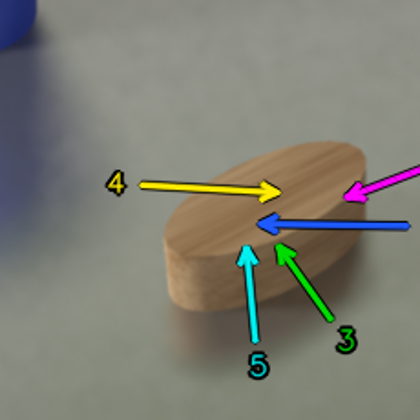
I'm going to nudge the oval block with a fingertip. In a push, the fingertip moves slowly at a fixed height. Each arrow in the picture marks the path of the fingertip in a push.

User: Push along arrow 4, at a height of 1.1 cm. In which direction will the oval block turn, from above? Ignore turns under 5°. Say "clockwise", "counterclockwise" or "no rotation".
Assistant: clockwise
